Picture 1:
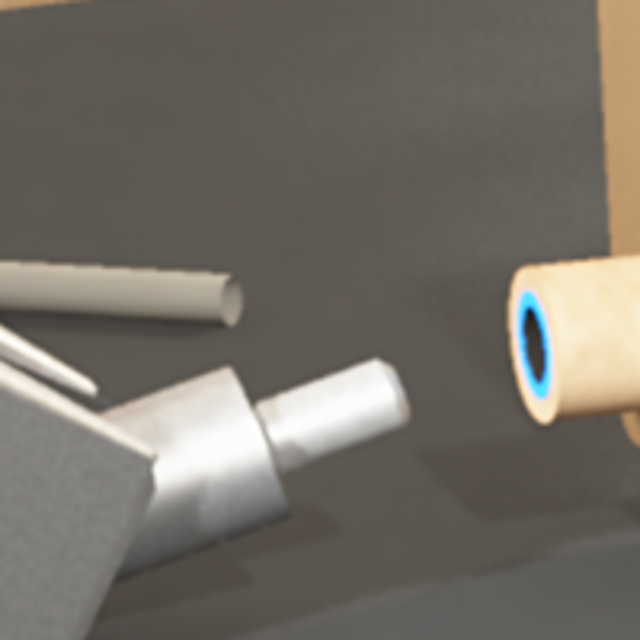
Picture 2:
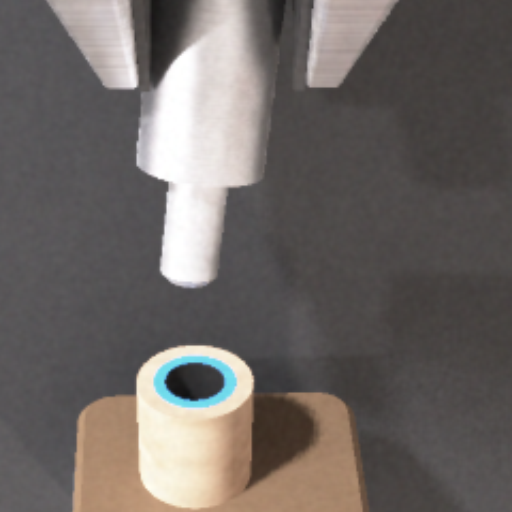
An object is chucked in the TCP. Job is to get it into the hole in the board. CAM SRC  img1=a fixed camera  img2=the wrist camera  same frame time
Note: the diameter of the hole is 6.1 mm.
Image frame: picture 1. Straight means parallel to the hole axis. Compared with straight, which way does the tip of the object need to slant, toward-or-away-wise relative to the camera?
Away from the camera

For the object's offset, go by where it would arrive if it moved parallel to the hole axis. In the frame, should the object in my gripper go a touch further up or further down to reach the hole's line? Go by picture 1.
up

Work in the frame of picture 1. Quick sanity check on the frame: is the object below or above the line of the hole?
Below

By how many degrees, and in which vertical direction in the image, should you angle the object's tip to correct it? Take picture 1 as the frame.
14° down

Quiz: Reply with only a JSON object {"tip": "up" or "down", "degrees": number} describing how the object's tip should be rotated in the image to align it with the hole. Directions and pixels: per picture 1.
{"tip": "down", "degrees": 14}

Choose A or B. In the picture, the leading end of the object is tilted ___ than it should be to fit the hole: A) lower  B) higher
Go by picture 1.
B
